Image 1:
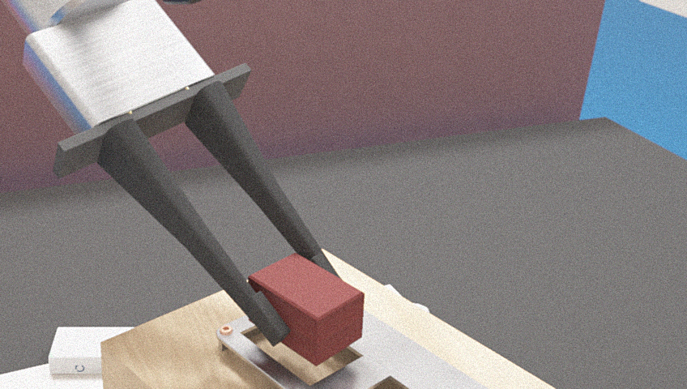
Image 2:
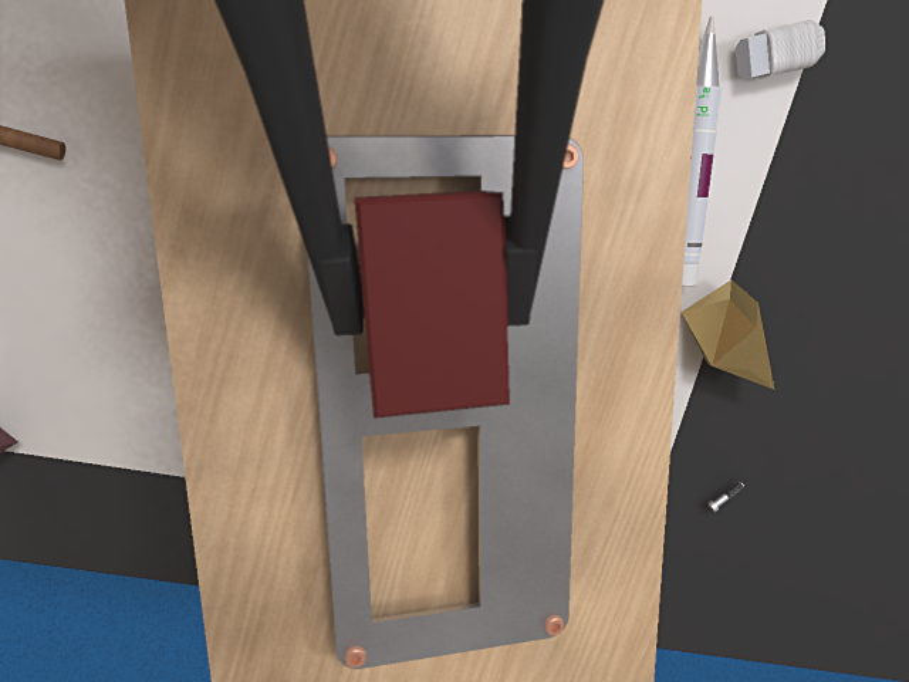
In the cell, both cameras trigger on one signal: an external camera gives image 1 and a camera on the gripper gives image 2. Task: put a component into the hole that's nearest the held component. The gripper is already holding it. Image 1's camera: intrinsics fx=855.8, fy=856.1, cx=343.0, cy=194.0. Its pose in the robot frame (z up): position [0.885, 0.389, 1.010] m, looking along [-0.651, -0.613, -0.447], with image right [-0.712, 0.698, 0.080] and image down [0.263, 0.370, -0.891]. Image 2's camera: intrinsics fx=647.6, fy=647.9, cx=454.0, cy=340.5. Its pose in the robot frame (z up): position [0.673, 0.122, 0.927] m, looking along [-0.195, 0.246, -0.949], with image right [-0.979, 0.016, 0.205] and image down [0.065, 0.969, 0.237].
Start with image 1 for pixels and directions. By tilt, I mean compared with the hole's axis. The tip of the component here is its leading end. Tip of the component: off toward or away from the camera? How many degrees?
Away, 2.1°
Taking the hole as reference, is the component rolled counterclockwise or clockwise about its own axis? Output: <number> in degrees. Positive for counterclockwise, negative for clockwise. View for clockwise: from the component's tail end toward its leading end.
+2.0
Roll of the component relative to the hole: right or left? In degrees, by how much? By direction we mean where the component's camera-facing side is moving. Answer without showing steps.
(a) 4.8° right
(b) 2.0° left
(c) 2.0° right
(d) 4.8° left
c
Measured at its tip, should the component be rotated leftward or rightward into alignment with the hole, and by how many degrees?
Leftward, 2.2°
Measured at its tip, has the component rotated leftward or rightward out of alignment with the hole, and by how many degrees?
Rightward, 2.2°
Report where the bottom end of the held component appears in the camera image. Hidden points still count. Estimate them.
[304, 330]
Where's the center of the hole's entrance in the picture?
[301, 344]
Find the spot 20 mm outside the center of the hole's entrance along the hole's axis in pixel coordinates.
[303, 309]
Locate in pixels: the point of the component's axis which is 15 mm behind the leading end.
[305, 305]
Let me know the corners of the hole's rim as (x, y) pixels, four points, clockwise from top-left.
[239, 332], [293, 307], [364, 355], [309, 385]
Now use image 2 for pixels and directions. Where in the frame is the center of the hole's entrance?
[417, 276]
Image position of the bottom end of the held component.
[423, 288]
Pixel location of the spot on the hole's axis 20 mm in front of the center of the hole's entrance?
[430, 288]
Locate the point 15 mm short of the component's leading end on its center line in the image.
[430, 298]
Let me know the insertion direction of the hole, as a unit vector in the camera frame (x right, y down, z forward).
[-0.21, -0.24, 0.95]
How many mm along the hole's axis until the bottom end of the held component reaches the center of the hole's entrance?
8.9 mm
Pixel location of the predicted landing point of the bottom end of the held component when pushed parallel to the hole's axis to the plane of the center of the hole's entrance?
[418, 282]
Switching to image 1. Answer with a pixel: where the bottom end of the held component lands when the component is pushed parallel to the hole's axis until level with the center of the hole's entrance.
[303, 345]
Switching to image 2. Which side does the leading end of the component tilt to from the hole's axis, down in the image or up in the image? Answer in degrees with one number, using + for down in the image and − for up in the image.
0.0
